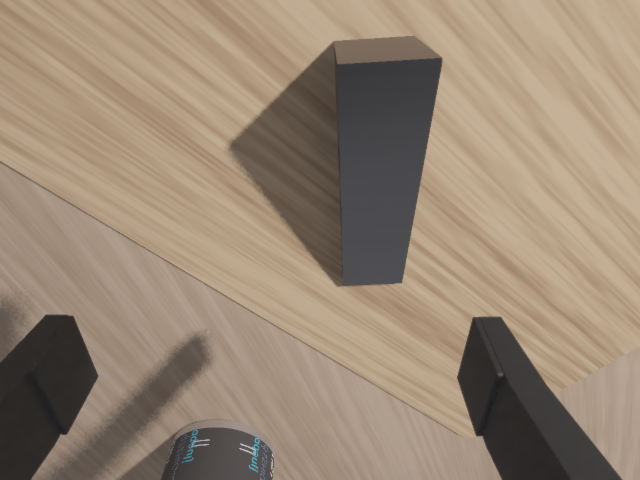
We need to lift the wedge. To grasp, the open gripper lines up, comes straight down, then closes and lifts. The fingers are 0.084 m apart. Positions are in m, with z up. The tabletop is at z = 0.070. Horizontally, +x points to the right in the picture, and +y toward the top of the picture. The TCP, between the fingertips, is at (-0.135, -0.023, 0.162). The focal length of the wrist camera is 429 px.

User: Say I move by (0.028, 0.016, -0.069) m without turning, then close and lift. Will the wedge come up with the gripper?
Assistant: Yes.

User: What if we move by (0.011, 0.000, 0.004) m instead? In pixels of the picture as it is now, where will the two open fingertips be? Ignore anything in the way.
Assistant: (130, 359) and (519, 361)

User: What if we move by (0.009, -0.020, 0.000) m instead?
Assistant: (147, 404) and (485, 405)
